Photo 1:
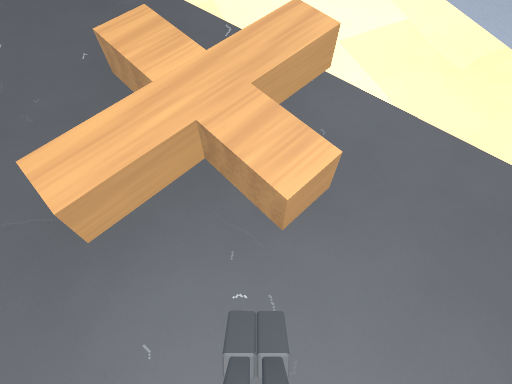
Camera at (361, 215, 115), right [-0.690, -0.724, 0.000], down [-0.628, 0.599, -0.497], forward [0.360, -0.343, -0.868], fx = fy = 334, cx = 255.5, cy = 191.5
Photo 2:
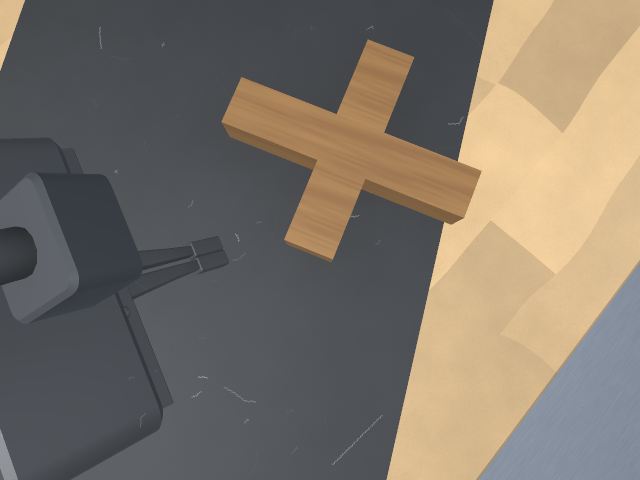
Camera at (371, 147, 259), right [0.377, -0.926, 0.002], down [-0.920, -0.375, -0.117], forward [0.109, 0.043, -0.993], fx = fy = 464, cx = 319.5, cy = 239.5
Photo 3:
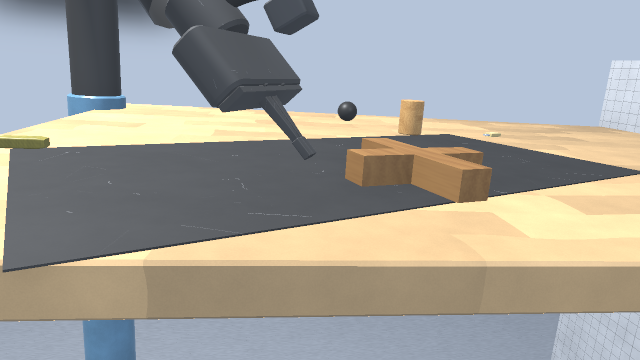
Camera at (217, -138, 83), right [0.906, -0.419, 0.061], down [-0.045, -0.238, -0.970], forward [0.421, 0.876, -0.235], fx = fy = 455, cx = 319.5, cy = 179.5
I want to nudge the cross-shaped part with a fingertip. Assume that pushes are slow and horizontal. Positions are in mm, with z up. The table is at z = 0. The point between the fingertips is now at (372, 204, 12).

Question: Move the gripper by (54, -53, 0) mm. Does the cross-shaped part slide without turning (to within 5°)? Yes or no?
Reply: No

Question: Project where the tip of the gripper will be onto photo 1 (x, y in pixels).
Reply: (259, 122)

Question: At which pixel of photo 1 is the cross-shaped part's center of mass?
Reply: (205, 104)
